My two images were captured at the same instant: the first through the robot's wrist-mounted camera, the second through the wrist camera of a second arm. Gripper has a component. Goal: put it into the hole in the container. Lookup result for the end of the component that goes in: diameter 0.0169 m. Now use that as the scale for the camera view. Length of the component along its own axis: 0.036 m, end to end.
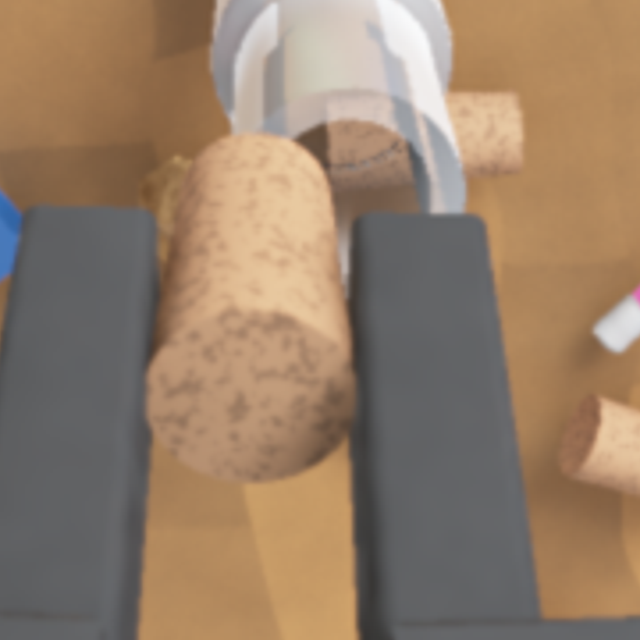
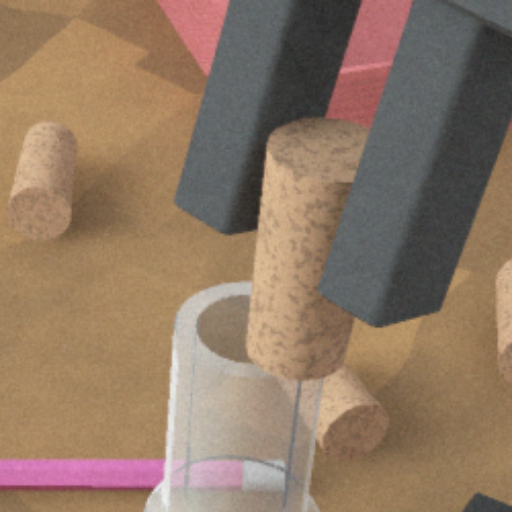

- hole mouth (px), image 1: [347, 198]
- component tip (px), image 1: [254, 200]
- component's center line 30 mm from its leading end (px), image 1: [251, 362]
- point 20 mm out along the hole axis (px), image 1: [357, 287]
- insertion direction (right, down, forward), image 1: [-0.02, -0.30, 0.95]
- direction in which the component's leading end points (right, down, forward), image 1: [-0.02, -0.36, 0.93]
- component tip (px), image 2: [295, 350]
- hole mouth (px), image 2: [251, 328]
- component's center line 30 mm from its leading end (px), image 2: [324, 183]
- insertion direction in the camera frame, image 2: [0.01, 0.70, 0.71]
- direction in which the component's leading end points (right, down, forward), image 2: [-0.04, 0.73, 0.68]
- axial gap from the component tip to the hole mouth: 1.6 mm
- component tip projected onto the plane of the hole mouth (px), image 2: [294, 358]
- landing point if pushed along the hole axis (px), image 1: [254, 193]

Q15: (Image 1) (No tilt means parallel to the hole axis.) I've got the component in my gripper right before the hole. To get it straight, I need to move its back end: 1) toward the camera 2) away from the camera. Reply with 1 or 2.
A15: 1

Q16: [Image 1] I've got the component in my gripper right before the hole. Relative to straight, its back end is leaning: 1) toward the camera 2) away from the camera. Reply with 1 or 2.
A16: 2

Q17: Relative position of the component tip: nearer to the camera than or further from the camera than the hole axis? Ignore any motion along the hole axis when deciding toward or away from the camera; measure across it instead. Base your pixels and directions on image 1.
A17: nearer

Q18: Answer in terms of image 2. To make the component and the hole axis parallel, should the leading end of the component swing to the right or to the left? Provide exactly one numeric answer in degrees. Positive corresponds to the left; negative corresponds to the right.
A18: -2

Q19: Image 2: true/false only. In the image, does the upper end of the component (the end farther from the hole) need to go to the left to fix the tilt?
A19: true

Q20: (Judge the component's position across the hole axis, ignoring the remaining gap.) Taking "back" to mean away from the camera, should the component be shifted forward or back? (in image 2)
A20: back
